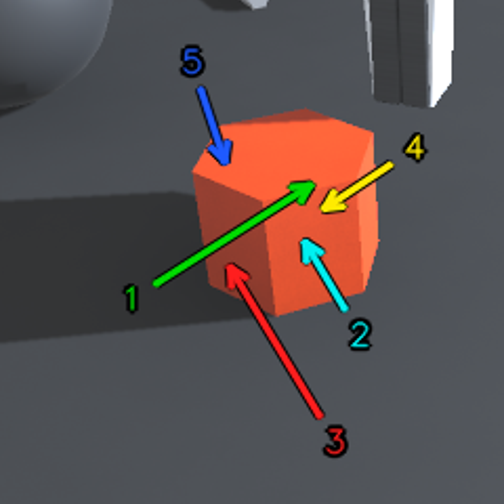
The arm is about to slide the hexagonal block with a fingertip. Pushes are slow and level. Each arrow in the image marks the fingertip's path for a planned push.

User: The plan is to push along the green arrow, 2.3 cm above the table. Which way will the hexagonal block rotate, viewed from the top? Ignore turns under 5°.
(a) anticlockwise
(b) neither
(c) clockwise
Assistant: a
